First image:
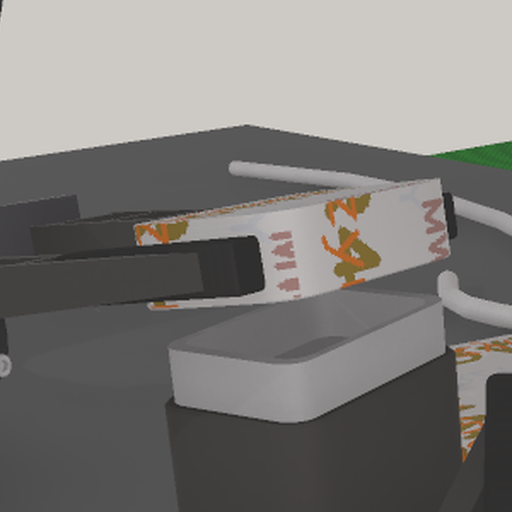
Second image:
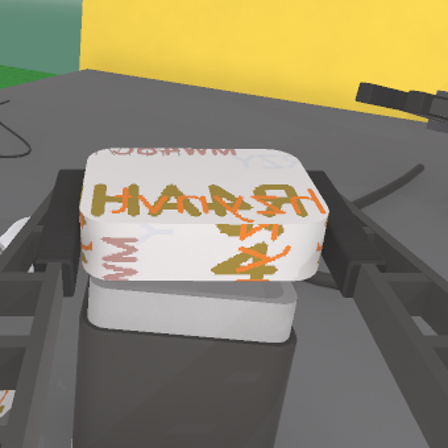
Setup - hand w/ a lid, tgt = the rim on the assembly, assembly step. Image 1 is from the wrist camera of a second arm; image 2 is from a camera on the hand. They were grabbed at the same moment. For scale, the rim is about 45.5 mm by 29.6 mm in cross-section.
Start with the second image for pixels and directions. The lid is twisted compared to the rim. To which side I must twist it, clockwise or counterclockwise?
Clockwise

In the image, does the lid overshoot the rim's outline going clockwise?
No.

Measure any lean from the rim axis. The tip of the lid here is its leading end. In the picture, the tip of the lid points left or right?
right

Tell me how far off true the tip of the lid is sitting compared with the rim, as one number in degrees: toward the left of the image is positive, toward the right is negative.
-3°

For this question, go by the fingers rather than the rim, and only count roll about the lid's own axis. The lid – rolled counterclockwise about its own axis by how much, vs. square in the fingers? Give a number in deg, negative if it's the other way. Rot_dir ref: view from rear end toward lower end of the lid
0

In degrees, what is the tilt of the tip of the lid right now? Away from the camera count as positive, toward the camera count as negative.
+8°
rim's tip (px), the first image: (310, 321)
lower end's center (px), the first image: (305, 280)
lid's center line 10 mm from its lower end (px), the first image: (297, 223)
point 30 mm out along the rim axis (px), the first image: (293, 150)
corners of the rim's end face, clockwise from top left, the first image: (156, 347), (323, 283), (451, 296), (294, 367)
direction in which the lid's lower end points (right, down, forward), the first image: [0.13, 0.98, 0.18]
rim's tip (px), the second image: (190, 262)
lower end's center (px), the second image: (194, 234)
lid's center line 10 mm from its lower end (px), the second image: (197, 197)
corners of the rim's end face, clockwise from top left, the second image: (100, 226), (273, 242), (302, 305), (87, 287)
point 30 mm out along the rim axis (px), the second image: (206, 140)
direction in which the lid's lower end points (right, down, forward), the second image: [-0.02, 0.89, 0.45]
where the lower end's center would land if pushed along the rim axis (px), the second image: (191, 262)
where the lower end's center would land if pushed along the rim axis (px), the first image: (309, 321)
